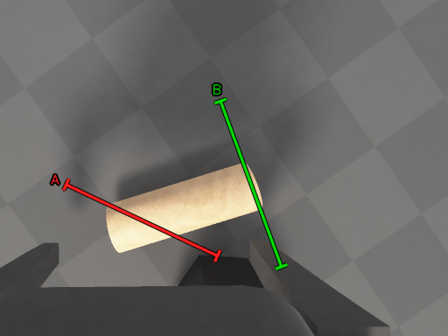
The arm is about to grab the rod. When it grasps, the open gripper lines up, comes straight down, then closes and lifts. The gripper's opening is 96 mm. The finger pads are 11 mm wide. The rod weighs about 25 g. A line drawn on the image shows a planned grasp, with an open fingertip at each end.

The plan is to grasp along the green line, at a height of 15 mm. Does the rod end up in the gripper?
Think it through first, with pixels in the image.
Open fingertips: (220, 101) and (281, 266)
Way in: clear.
The fingers overlap it by 11 mm from their tips.
Width at the pads: 25 mm
Once gripped, the pads press on it about 5° from head-on.
Weight: about 25 g
Center of mass: (183, 206), 38 mm horizontally from the middle of where it's gripped
The pads can hold that.
Answer: Yes.
